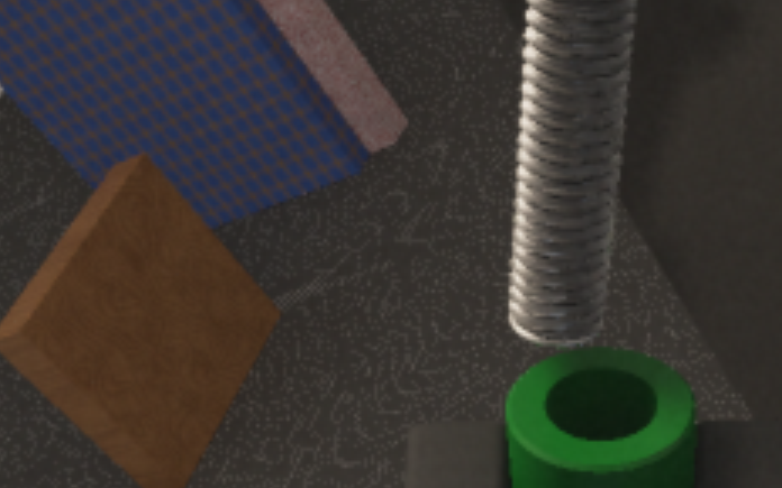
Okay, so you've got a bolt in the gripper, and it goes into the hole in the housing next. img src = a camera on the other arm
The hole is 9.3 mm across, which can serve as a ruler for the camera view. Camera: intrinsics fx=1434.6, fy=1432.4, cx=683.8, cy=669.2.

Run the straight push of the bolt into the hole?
No. Swing the bolt's tail end 7° to the left and 6° toward the viewer, pivoting on its leading end. Shift the bolt 3 mm to the right and 6 mm toward the viewer. Then slide it straight in.
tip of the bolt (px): (555, 324)
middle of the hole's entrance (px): (601, 403)
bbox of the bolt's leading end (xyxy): [509, 300, 601, 349]
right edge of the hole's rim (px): (657, 402)
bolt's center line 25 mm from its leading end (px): (581, 12)
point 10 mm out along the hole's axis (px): (598, 301)
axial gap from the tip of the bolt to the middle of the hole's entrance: 3 mm
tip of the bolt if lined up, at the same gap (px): (600, 371)
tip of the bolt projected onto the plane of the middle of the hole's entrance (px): (557, 356)
